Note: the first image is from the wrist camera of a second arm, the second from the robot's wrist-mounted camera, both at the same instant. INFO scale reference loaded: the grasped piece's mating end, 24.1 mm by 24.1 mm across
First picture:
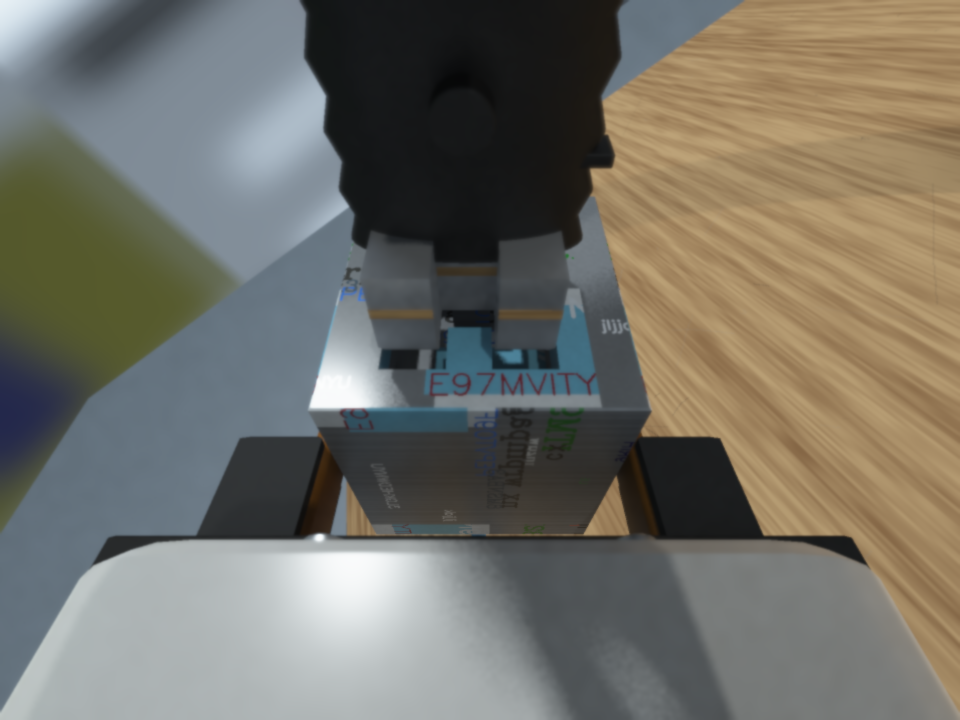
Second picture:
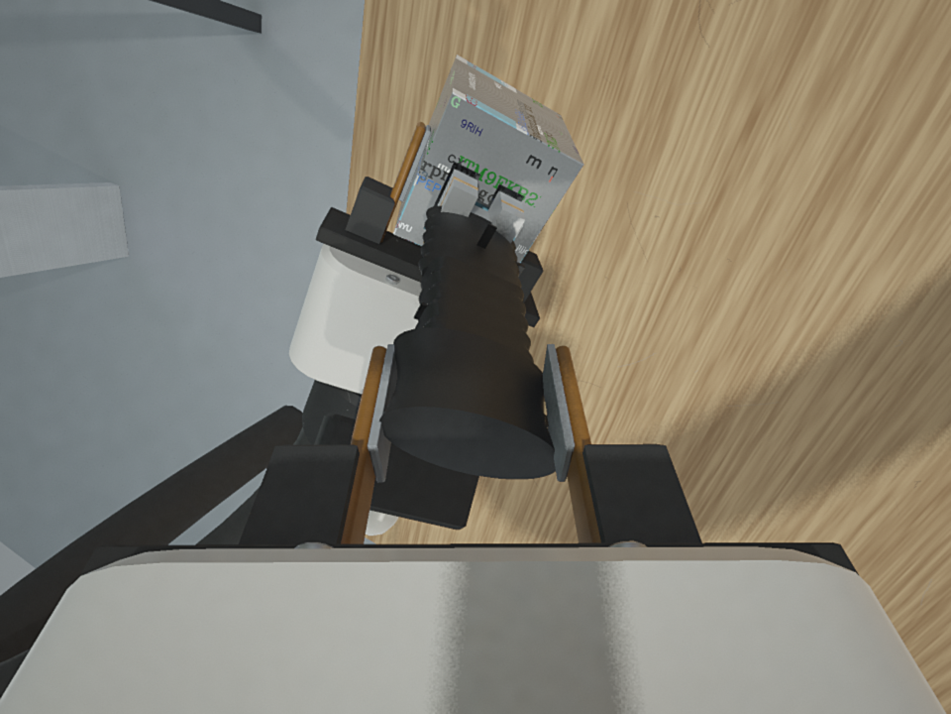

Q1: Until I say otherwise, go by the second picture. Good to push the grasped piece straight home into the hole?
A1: Yes. It's lined up and straight, so slide it straight in.

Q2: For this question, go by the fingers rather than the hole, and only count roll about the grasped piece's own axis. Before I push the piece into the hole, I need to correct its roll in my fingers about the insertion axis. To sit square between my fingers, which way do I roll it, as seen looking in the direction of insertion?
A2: Counterclockwise

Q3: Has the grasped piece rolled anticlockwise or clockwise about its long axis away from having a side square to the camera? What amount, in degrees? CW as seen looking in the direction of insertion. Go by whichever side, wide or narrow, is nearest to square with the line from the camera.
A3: 27 degrees clockwise

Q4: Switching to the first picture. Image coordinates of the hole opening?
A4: (470, 304)

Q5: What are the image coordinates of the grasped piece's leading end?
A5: (468, 291)

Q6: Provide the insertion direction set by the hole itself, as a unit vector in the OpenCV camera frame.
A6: [0.00, 0.61, 0.79]

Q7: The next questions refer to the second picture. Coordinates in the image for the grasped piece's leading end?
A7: (472, 216)

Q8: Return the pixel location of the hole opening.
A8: (472, 213)

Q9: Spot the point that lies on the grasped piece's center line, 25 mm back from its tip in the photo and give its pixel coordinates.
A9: (472, 255)

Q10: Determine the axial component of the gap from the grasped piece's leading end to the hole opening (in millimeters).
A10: 2.7

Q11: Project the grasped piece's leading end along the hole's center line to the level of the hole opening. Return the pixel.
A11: (472, 212)

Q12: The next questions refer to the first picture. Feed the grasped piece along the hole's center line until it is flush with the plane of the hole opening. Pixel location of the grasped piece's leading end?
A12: (468, 304)
